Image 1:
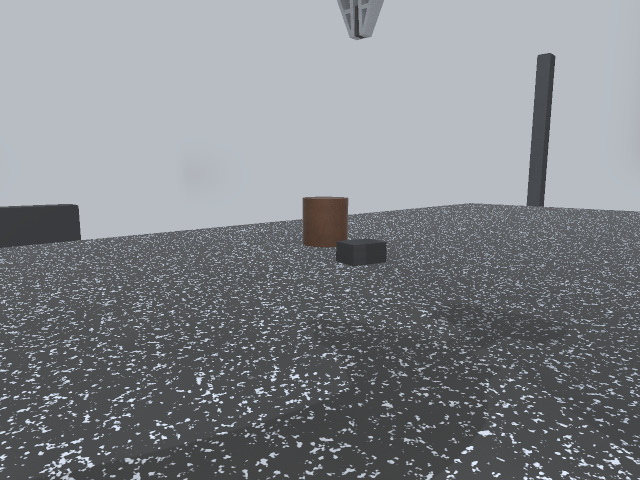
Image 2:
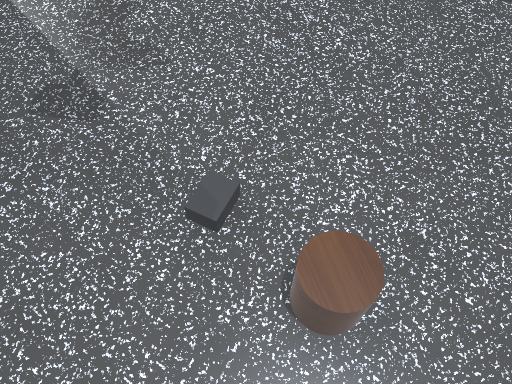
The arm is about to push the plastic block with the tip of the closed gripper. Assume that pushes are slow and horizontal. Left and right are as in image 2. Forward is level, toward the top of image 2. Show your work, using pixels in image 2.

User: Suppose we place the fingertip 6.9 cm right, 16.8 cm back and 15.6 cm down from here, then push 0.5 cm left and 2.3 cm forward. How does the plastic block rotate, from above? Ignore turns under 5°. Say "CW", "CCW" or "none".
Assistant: Center of mass: (213, 201)
Path: (220, 243) to (215, 217)
Looking along the push, its line passes 0.1 cm left of the center of mass.
That leaves almost no lever to turn it.
Answer: none
